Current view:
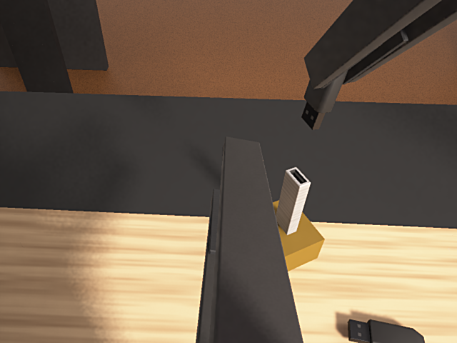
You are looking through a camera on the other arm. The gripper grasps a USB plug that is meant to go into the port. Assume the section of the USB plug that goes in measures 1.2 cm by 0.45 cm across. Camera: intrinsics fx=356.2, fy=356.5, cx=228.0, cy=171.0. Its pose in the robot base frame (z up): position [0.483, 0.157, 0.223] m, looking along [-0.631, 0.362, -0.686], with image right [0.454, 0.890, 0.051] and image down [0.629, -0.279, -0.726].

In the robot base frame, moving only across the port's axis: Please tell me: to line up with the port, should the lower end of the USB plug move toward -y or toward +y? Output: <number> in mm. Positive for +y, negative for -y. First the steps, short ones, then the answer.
Move to the right ≈ 1.0 mm, along [0.70, 0.71, 0.00]
Move further from the camera ≈ -1.2 mm, along [-0.71, 0.70, 0.00]
y: 1.0 × 0.71 + -1.2 × 0.7 = -0.1 mm
Final answer: -0.1
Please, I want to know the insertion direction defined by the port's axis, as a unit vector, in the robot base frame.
[0.00, 0.00, -1.00]
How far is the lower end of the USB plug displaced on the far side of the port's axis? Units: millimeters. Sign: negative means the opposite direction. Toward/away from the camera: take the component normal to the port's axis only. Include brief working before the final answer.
Tip at (309, 123), port at (298, 176)
Gap along the axis ≈ 39.0 mm
Pushed straight in, it lands at (296, 174)
Its miss has a component of 1.3 px further from the camera
Scale that way ≈ 1.09 px/mm
Offset = 1.3 / 1.09 = 1.2 mm
Final answer: 1.2
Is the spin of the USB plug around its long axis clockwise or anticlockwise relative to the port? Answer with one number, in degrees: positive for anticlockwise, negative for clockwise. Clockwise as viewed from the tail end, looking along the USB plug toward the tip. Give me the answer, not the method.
-6
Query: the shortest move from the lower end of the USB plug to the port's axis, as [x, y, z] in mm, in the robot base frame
[1.6, -0.1, 0.0]
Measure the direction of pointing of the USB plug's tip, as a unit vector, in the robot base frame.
[-0.03, -0.11, -0.99]
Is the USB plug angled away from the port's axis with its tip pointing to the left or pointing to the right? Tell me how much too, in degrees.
left, 6°
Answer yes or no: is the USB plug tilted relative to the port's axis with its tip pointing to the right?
no
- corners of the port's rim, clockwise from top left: (288, 171), (295, 168), (307, 181), (300, 184)
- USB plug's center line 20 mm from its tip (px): (322, 91)
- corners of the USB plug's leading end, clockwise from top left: (300, 117), (307, 116), (319, 129), (312, 130)
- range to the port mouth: 22.4 cm
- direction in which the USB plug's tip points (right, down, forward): [-0.16, 0.73, 0.66]
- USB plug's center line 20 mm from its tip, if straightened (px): (318, 91)
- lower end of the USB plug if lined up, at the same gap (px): (311, 124)
